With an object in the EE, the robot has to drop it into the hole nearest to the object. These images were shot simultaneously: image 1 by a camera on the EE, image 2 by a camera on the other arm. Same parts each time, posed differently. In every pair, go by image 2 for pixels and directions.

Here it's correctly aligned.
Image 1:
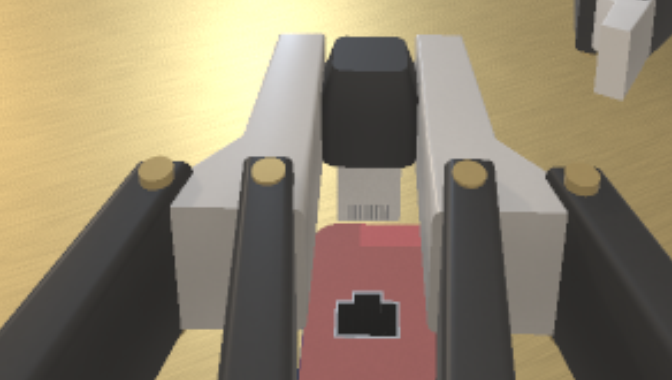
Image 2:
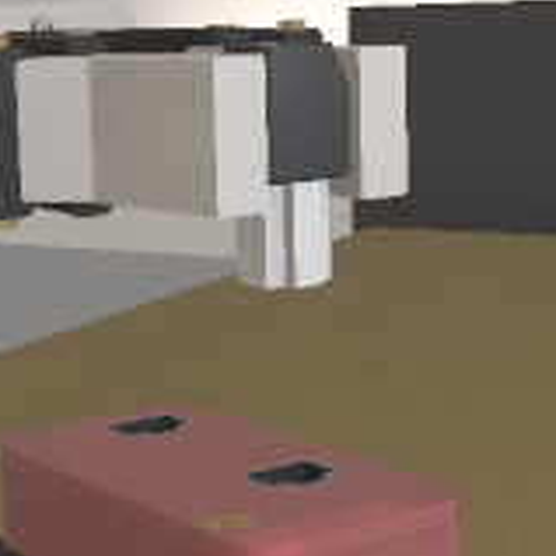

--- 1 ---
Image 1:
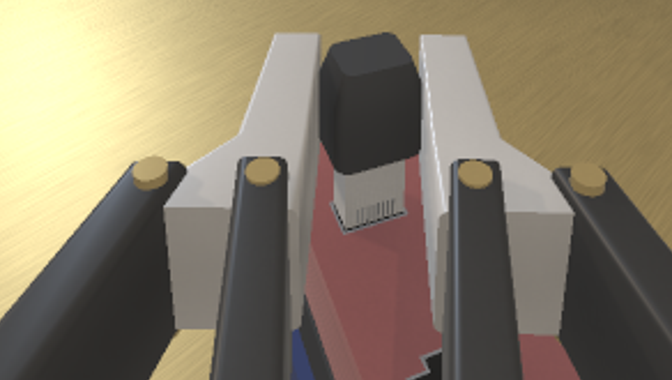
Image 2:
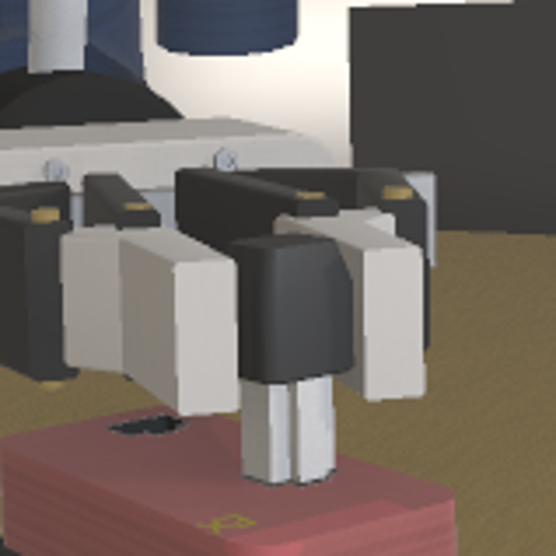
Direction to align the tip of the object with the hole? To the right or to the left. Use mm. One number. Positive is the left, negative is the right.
0
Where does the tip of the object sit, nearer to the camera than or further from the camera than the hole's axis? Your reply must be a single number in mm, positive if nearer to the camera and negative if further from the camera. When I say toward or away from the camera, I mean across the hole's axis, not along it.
0
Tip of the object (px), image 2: (288, 472)
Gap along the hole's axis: 0 mm

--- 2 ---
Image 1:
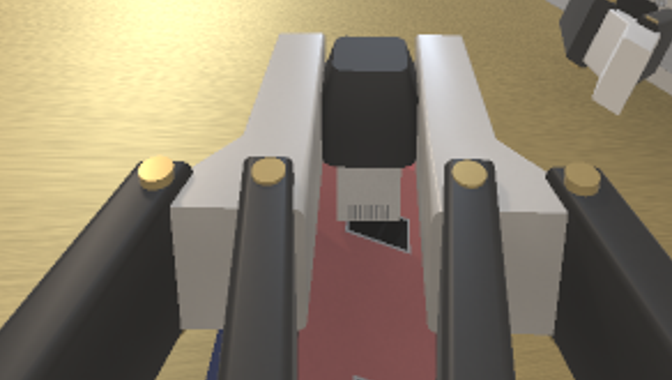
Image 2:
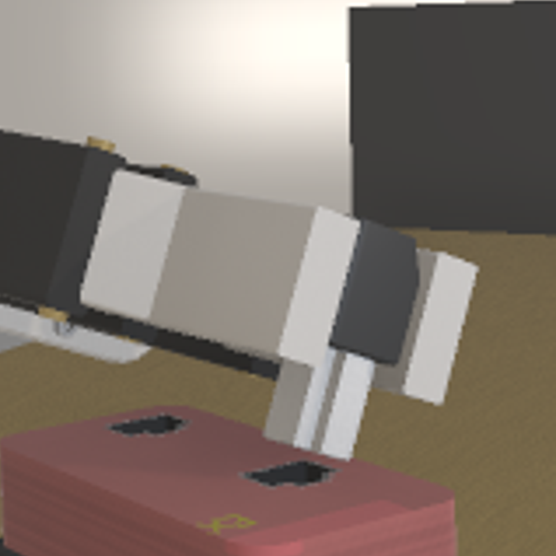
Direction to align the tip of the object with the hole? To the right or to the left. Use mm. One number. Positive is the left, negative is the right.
+3
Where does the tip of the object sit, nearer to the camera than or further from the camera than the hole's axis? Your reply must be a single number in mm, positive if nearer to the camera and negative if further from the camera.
-2
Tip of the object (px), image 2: (306, 449)
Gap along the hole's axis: 3 mm

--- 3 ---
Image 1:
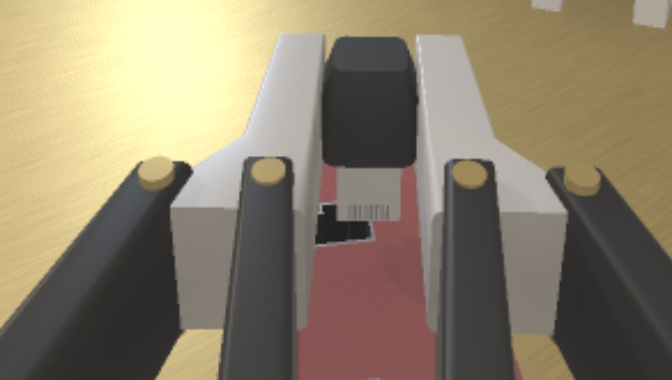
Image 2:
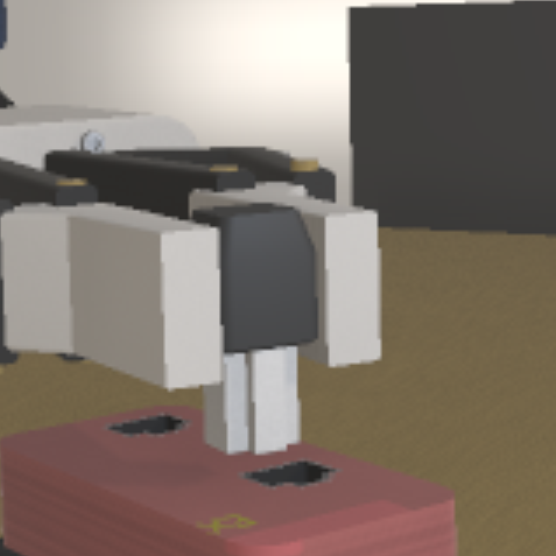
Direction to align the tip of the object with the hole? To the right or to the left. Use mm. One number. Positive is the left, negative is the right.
-5
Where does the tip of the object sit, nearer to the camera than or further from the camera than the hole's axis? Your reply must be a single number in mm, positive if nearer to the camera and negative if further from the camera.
+2
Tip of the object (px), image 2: (252, 443)
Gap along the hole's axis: 5 mm
